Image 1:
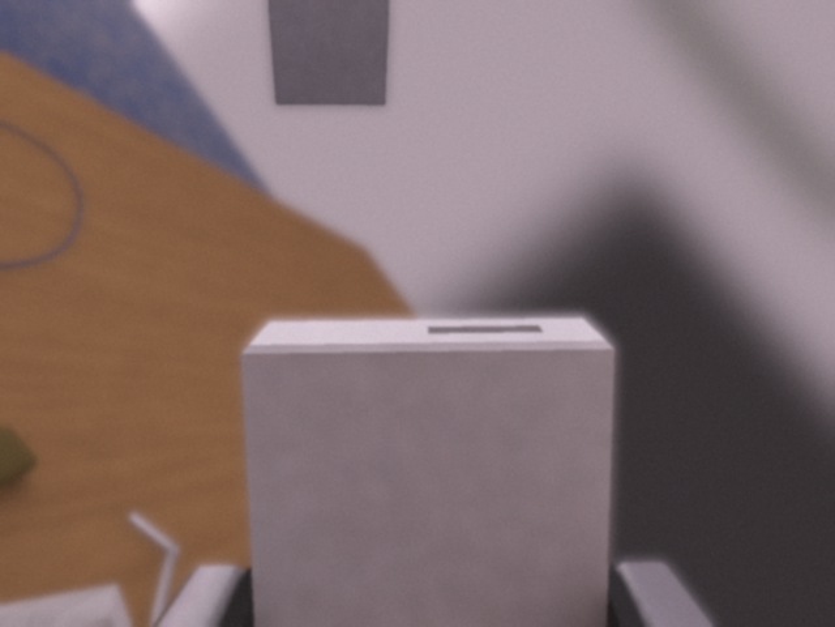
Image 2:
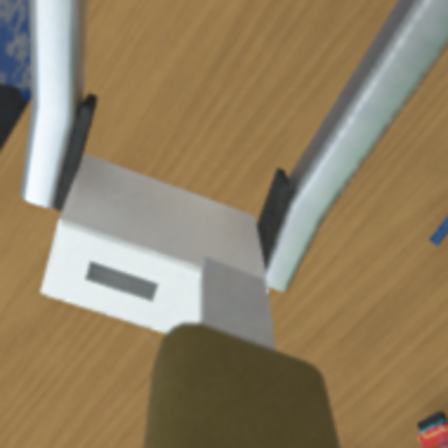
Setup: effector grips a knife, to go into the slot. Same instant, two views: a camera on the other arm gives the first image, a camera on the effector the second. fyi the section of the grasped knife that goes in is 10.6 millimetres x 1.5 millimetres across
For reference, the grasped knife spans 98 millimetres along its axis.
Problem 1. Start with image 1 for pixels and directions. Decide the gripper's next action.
Move the knife 1.51 cm right and 1.61 cm away from the camera. Then slide it straight in.
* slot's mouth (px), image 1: [484, 329]
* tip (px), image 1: [330, 105]
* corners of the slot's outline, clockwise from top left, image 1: [427, 326], [538, 325], [543, 332], [427, 333]
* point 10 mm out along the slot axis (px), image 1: [484, 241]
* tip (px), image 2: [233, 269]
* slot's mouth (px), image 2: [122, 281]
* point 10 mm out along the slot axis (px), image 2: [118, 300]
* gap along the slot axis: 2.39 cm
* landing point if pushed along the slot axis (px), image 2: [228, 226]
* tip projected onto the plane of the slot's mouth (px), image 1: [338, 366]

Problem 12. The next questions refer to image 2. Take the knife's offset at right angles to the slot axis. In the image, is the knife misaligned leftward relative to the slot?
No

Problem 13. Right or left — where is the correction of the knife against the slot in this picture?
Left
